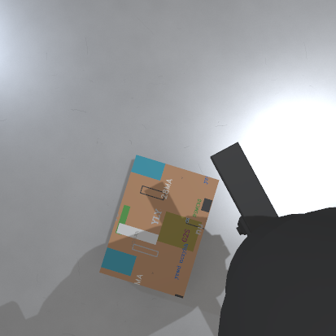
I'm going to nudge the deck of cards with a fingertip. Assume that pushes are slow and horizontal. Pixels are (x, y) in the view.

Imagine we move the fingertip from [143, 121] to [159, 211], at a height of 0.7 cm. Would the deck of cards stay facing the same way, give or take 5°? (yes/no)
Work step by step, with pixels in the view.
In the view, it goes mostly down.
The center of mass is at [161, 224].
The push's line passes through the center of mass.
Pushing down, through the center of mass, slides it with almost no turn.
Answer: yes
